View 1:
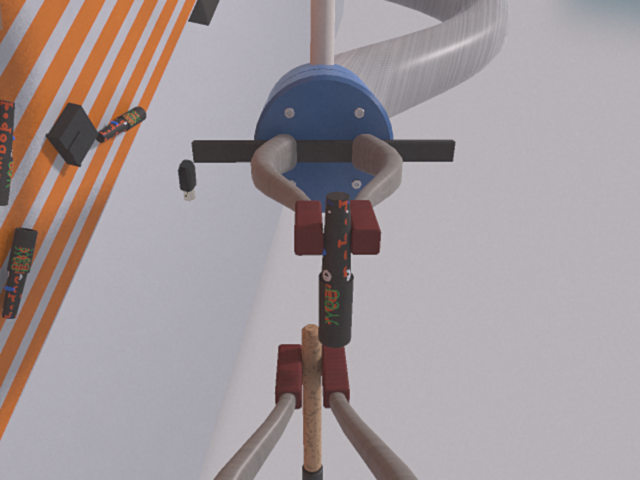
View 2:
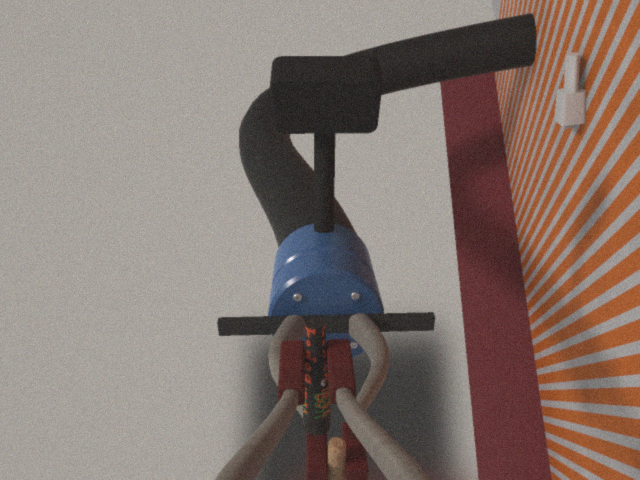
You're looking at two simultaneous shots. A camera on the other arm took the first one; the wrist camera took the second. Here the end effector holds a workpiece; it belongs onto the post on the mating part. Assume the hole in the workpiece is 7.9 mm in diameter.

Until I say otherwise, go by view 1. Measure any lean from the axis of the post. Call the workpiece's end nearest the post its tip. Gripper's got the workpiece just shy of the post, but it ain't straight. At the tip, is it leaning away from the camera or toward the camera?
Away
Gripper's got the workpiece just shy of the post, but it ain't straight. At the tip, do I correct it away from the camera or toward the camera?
Toward
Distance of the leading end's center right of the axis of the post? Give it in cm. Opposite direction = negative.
0.82
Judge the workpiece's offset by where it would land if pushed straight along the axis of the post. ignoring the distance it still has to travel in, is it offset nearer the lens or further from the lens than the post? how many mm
nearer the lens, 7.8 mm
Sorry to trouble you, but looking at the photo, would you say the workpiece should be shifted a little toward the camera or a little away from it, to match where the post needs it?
away
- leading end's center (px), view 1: (334, 338)
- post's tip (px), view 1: (311, 327)
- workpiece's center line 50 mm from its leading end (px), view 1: (337, 202)
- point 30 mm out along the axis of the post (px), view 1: (310, 250)
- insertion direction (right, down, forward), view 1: [0.00, 0.93, 0.36]
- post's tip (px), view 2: (337, 442)
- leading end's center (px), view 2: (317, 424)
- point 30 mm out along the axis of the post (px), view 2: (338, 392)
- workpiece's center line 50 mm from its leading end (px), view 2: (315, 327)
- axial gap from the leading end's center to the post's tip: 0.06 cm
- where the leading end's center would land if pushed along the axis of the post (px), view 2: (317, 425)
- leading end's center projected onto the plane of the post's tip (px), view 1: (334, 339)
